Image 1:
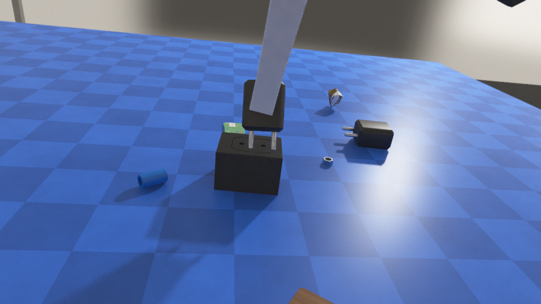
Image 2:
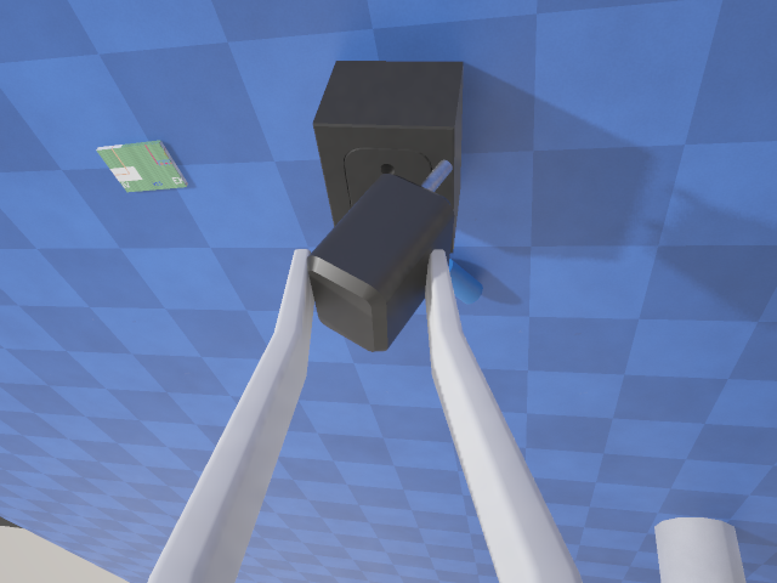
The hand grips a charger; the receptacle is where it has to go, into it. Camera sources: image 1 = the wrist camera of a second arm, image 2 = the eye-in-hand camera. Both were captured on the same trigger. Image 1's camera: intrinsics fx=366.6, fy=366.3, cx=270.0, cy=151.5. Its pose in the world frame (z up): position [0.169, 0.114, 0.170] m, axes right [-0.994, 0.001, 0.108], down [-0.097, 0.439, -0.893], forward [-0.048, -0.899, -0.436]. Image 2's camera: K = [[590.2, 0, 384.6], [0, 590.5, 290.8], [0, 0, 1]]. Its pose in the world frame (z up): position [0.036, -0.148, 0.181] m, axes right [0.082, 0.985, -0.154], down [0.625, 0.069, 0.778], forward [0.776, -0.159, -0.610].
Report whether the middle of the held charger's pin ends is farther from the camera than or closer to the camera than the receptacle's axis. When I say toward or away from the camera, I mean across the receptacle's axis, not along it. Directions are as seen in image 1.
Closer
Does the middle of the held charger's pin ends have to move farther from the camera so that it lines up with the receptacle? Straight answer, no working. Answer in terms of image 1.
Yes
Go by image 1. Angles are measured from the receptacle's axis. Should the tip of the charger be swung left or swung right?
It should be swung left.
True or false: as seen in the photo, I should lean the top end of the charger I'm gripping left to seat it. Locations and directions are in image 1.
False
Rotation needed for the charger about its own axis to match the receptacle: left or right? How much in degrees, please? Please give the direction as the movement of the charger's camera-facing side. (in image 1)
Right, 5°
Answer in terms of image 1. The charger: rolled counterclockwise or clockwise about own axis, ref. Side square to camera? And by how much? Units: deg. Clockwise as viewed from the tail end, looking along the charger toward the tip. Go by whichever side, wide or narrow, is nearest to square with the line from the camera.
Clockwise, 5°
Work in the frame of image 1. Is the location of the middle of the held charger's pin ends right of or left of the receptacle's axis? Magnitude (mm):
Right, 8 mm
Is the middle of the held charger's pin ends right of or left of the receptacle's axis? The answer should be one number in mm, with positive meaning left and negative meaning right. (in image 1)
-8
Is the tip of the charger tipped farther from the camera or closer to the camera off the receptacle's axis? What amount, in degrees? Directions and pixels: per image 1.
Closer, 25°
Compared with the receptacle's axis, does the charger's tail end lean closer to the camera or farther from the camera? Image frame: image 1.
Farther
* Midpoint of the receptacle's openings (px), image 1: (252, 144)
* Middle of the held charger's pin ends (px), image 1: (261, 149)
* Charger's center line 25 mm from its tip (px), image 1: (263, 119)
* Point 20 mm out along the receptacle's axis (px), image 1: (254, 123)
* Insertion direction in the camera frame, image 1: [-0.11, 0.89, 0.44]
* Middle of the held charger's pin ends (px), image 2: (444, 186)
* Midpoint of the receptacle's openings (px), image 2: (389, 191)
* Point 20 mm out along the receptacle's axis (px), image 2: (380, 234)
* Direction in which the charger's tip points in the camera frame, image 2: [0.55, -0.70, 0.45]
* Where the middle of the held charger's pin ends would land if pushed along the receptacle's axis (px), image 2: (446, 175)
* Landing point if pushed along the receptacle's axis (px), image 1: (261, 155)
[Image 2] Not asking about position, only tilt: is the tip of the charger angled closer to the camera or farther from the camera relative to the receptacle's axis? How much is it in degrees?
Closer, 7°
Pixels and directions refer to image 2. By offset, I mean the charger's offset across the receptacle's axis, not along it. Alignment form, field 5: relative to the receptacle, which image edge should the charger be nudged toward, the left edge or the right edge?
Left edge
